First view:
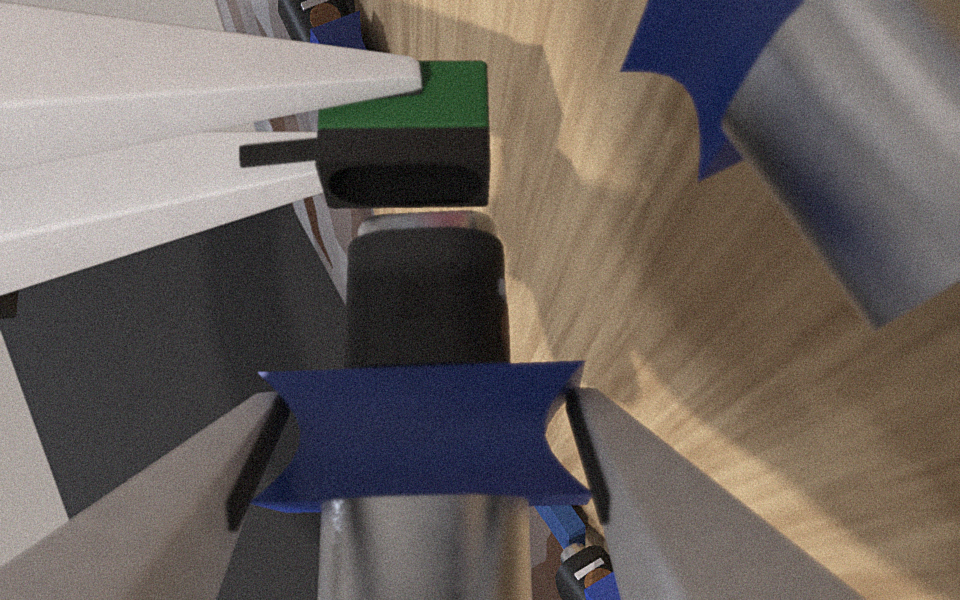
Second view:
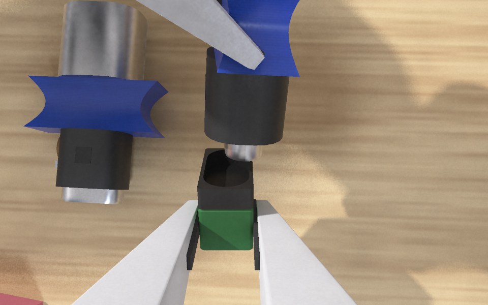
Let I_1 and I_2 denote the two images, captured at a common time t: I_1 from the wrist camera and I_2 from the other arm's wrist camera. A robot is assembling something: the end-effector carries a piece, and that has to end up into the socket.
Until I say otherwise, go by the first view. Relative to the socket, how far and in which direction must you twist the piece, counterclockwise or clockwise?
Twist it 5° clockwise.
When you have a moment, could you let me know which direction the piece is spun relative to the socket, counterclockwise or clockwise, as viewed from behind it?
Counterclockwise
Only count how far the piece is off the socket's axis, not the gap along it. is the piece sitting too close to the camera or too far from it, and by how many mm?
too far from the camera, 5 mm
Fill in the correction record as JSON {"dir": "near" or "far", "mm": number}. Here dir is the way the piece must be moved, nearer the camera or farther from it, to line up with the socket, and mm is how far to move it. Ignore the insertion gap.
{"dir": "near", "mm": 5}
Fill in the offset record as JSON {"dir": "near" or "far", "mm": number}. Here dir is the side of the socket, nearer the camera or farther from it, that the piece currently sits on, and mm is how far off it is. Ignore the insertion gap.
{"dir": "far", "mm": 5}
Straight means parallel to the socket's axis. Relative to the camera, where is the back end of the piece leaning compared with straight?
Away from the camera
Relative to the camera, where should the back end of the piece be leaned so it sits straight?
Toward the camera
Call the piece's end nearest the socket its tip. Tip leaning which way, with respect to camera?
Toward the camera.
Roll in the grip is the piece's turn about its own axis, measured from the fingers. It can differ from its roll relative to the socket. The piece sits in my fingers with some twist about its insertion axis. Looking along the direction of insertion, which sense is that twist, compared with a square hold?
Counterclockwise
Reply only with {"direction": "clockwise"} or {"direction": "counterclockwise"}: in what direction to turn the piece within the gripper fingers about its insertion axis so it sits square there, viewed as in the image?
{"direction": "clockwise"}
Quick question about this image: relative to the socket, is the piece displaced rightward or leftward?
It's displaced rightward.
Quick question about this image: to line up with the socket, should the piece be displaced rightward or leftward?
It should be displaced leftward.
